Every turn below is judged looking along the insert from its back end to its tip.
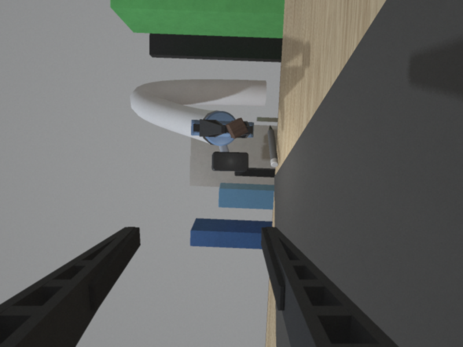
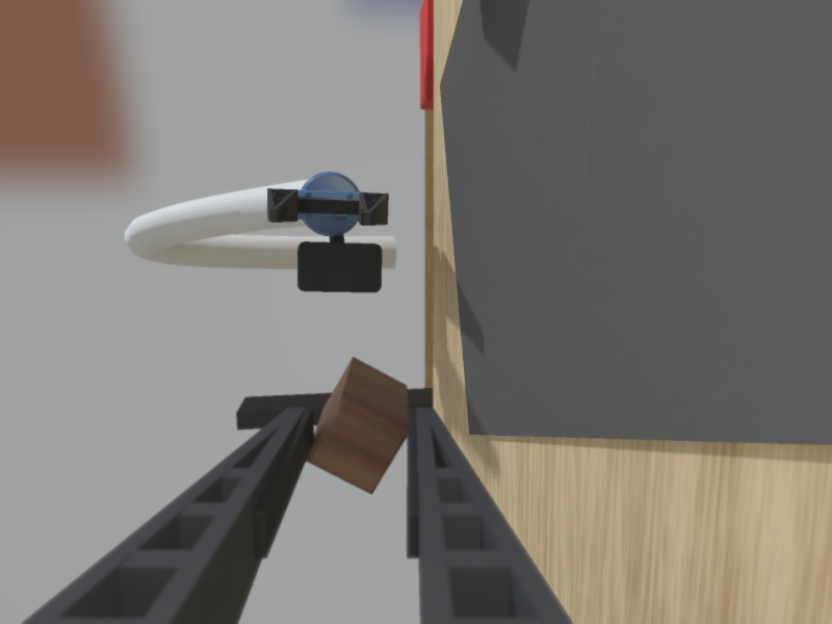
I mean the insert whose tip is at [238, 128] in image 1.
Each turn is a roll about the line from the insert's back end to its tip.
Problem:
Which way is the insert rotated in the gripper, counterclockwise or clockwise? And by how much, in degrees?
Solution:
30° clockwise
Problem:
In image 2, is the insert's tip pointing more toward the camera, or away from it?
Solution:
Away
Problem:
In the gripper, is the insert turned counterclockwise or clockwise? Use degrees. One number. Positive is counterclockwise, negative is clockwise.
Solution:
-30
